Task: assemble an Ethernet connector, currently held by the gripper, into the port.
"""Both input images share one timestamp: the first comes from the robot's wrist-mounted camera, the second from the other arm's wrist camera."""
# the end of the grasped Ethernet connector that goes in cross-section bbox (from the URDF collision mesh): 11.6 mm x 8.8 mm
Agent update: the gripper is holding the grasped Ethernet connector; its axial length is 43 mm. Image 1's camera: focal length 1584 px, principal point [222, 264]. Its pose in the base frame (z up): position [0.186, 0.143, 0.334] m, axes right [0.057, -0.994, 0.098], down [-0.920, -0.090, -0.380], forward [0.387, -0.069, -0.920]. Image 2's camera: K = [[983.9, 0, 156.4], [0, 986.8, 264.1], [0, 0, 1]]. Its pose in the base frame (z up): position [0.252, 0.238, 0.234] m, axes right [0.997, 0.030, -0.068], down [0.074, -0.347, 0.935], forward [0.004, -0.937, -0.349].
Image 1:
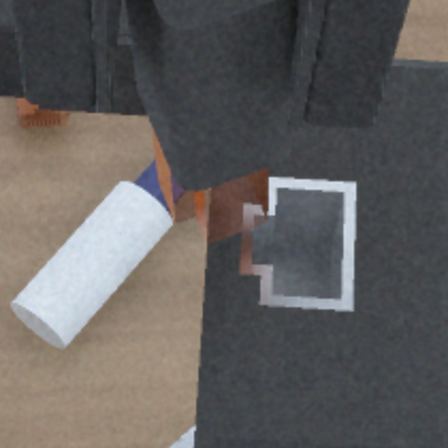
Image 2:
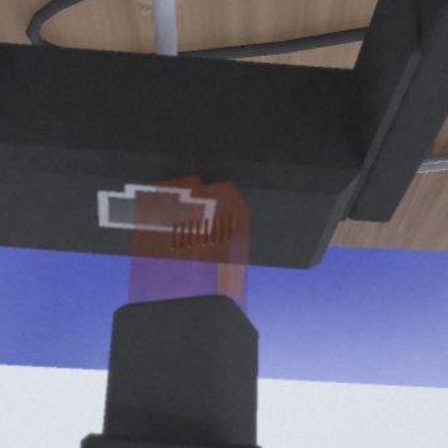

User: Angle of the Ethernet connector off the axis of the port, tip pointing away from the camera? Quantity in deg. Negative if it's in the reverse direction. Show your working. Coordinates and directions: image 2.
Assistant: Tip at [193, 201]
20 mm back along its center line: [184, 362]
If it were straight, that would be at [183, 365]
The difference has a component of 2.9 px towards the camera
At about 3.0 px/mm, that's 2.9 / 3.0 = 1.0 mm
Its rear end leans asin(1.0 / 20) = 3° that way, so its tip points away from the camera
Answer: 3
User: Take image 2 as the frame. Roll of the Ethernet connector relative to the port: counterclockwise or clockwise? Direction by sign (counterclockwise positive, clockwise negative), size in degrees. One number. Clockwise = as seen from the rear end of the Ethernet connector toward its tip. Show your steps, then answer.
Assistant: Across its tip, its midline runs from [147, 208] to [240, 194]
Matched to the port, that would run from [143, 197] to [242, 205]
So it's rolled about 24° counterclockwise
Answer: 24
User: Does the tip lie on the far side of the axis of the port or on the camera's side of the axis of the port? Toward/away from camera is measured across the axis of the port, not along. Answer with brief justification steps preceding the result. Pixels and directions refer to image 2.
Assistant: Image 2: tip at [193, 201], port at [155, 213]
Image 1: tip at [217, 186], port at [308, 242]
Let g be the gap along the axis, d the offset away from image 2's camera, and s the offset to the right in image 2
s ≈ 4.4 mm
In image 2 it looks -1.7 mm out along the axis: 0.89 g + 0.46 d - 0.01 s = -1.7
In image 1 it looks -10.4 mm across the axis (right is positive): 0.99 d - 0.17 s = -10.4
Solving: g = 3.2 mm, d = -9.7 mm
Answer: camera's side
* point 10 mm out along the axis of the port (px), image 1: [316, 202]
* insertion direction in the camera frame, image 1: [-0.03, 0.38, 0.92]
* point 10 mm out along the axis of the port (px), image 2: [150, 285]
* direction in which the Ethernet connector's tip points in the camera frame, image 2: [0.06, -0.89, 0.46]
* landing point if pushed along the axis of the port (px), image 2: [194, 177]
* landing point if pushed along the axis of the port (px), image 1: [216, 199]
